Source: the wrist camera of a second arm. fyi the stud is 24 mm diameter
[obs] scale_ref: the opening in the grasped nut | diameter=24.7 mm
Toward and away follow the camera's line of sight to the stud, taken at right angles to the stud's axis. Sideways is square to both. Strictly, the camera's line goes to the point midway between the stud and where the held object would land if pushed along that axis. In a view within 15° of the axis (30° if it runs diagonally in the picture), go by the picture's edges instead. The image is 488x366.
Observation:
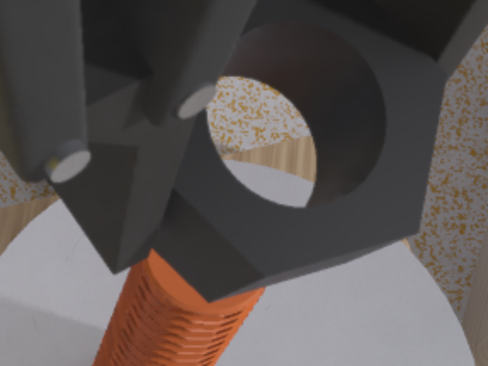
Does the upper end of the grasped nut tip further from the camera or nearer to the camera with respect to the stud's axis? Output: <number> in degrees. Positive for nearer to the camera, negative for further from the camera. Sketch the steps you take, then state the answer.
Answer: Leading end at [237, 158]
20 mm back along its center line: [296, 114]
If it were straight, that would be at [275, 79]
The difference has a component of 19.5 px nearer to the camera
At about 6.51 px/mm, that's 19.5 / 6.51 = 3.0 mm
Its upper end leans asin(3.0 / 20) = 9° that way, so its leading end points further from the camera
=> 9
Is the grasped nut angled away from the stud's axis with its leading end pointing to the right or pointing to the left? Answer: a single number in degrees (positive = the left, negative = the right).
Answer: 13
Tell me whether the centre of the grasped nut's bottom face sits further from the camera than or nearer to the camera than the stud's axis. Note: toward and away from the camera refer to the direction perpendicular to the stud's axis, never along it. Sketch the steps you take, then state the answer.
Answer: Leading end at [237, 158], stud at [208, 252]
Gap along the axis ≈ 36.2 mm
Pushed straight on, it lands at [185, 264]
Its miss has a component of 20.2 px nearer to the camera
Scale that way ≈ 5.09 px/mm
Offset = 20.2 / 5.09 = 4.0 mm
=> Nearer
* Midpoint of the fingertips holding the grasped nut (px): [240, 140]
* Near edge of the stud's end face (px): [183, 302]
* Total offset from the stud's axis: 4.8 mm
